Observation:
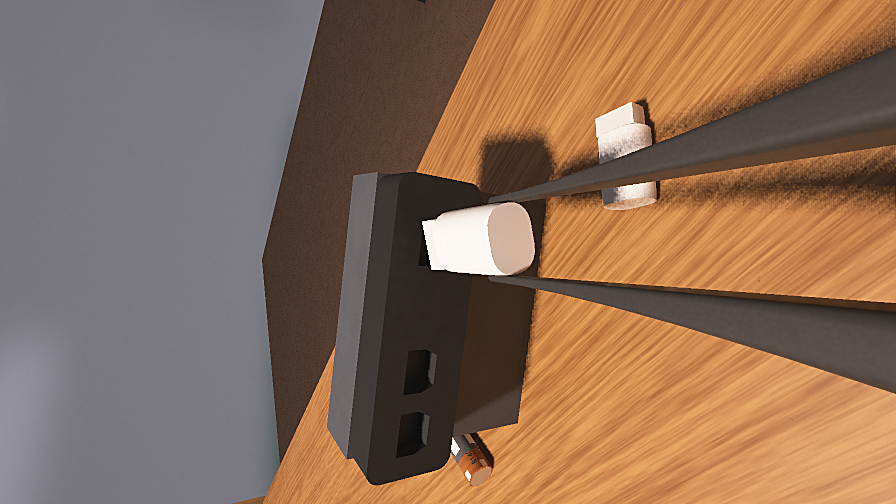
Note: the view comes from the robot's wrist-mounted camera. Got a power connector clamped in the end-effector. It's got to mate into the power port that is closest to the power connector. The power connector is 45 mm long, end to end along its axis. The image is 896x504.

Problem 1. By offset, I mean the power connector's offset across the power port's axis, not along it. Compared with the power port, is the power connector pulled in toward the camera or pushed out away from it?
Pulled in
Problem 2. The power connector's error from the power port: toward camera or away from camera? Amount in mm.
Toward camera, 5.2 mm.
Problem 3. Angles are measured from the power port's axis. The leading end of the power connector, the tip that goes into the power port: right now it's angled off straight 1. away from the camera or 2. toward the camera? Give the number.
1
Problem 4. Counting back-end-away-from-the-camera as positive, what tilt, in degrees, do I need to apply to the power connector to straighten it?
3 degrees
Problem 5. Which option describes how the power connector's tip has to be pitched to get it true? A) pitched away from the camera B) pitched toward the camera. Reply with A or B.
B
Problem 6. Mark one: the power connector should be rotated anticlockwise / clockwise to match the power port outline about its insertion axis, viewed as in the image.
clockwise
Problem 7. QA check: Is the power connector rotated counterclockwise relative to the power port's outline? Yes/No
Yes
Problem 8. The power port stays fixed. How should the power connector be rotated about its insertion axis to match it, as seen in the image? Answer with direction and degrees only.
clockwise 17 degrees
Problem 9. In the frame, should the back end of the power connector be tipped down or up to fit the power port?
down
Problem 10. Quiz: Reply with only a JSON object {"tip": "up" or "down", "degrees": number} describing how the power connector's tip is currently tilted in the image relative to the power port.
{"tip": "down", "degrees": 6}
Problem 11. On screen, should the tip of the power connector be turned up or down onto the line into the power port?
up
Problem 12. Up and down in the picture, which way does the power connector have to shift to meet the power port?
Down
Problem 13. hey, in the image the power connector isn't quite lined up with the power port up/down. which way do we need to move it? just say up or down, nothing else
down
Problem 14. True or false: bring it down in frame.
True
